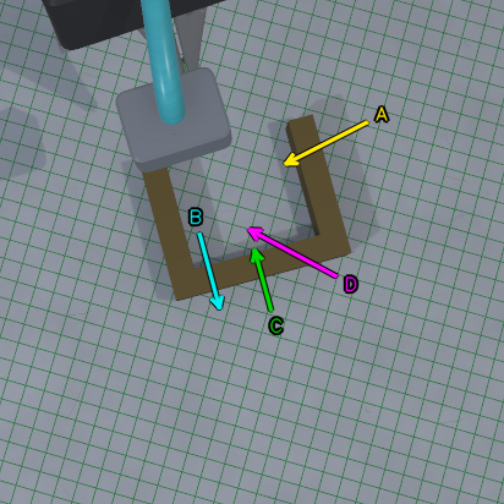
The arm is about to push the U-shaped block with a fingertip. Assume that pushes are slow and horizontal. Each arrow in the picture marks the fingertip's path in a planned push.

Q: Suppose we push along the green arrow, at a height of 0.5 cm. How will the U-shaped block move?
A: It slides along with almost no turn.
